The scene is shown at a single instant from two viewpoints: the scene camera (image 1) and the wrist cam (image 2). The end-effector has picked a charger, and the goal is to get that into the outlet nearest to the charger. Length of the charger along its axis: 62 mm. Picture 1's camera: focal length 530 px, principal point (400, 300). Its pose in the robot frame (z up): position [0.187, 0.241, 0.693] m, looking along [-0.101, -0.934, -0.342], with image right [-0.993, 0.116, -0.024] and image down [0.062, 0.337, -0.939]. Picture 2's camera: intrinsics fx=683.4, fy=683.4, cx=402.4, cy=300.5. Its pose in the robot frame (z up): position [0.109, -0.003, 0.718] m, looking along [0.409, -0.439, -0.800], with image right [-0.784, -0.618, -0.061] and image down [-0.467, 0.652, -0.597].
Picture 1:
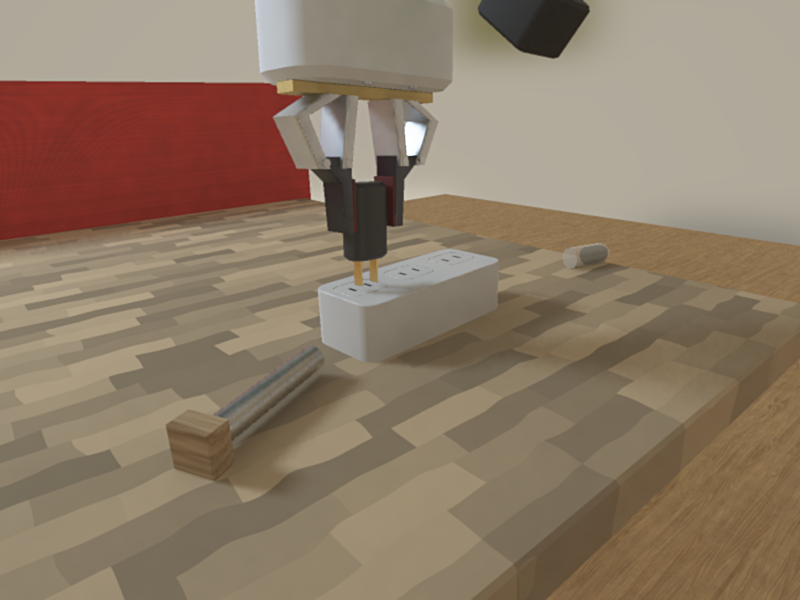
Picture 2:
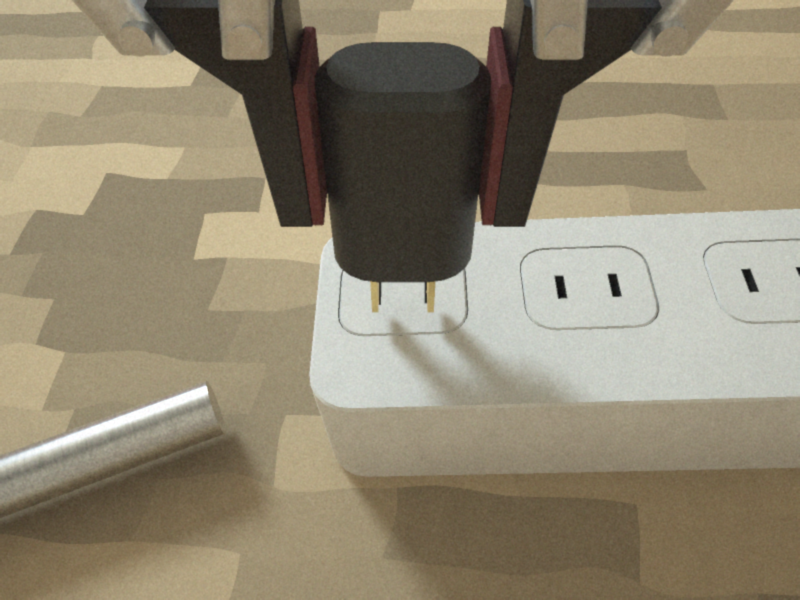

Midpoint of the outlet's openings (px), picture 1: (360, 287)
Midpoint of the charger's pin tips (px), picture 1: (366, 283)
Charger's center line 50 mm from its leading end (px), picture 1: (364, 202)
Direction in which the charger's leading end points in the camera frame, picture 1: [0.01, 0.96, 0.28]
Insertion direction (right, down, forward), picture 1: [0.02, 0.94, 0.34]
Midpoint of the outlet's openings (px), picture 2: (402, 292)
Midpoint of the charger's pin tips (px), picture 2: (402, 302)
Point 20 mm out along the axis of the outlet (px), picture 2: (397, 236)
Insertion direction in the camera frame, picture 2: [0.06, 0.60, 0.80]
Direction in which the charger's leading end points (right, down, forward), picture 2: [0.00, 0.63, 0.78]
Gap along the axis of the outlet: 3.6 mm
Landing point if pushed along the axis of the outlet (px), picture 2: (403, 312)
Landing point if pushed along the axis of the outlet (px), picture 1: (366, 289)
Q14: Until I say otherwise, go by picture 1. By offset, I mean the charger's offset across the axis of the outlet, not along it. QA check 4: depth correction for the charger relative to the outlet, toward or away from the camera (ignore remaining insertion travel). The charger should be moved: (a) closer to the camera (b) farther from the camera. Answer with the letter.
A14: b
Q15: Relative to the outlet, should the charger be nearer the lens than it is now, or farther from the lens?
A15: Farther
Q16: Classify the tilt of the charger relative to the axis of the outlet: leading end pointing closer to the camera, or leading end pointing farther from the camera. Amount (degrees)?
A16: Closer, 4 degrees
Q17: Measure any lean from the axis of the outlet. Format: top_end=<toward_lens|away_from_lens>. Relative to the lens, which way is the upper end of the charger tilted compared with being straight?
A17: top_end=away_from_lens
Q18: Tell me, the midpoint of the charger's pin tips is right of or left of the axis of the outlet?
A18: Right
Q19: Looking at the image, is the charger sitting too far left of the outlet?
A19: No
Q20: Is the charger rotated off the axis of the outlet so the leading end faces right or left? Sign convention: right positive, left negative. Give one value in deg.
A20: -1
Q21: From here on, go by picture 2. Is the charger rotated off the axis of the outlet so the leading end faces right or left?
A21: Left
